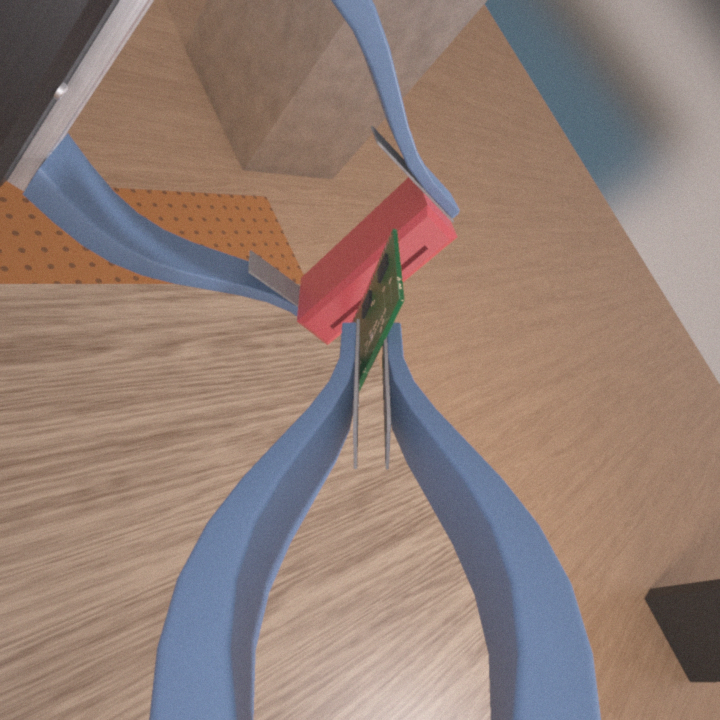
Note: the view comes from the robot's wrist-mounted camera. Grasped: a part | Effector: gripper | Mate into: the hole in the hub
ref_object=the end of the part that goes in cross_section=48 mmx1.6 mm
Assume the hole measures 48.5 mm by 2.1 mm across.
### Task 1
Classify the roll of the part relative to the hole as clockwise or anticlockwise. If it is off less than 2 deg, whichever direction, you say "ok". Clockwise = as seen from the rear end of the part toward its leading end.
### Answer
Anticlockwise

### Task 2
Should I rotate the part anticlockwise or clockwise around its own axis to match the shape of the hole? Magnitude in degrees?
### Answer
Clockwise, 25 deg

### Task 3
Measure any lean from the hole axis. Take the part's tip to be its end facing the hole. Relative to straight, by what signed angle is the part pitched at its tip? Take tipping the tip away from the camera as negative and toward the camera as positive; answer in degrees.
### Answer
-2°

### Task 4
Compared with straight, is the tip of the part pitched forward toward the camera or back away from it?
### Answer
The tip is pitched back away from the camera.

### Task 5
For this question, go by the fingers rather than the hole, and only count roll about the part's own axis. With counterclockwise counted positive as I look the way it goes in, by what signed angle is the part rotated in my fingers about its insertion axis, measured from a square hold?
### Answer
-21°

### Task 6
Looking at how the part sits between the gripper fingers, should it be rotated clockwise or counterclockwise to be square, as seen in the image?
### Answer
Counterclockwise

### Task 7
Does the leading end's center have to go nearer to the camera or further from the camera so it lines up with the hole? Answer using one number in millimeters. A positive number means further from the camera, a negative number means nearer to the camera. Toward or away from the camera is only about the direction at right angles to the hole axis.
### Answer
6.0

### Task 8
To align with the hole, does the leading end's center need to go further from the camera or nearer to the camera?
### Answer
Further

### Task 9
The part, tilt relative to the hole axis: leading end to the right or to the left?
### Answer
Right

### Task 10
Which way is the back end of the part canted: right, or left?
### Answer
It's canted left.

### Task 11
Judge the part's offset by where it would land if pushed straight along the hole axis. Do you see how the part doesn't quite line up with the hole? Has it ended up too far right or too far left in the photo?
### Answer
It's ended up too far left.

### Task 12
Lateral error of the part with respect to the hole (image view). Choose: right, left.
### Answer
Left

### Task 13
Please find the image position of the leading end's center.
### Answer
(368, 289)

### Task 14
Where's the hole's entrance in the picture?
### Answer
(376, 289)

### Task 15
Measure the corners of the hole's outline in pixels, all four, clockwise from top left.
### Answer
(329, 326), (424, 245), (428, 248), (333, 329)

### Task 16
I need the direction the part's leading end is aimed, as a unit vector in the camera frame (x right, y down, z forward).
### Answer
[0.01, -0.60, 0.80]

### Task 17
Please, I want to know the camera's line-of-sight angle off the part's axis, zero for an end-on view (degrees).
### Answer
29 deg

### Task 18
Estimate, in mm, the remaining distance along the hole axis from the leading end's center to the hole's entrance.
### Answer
9.3 mm

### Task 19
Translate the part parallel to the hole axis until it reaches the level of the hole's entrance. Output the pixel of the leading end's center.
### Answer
(367, 276)

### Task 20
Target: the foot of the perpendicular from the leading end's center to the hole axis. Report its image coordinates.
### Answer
(378, 302)

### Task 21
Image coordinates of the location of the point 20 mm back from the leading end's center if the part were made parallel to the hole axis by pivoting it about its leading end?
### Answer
(371, 321)

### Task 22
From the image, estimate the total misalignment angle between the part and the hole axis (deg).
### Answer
3 deg
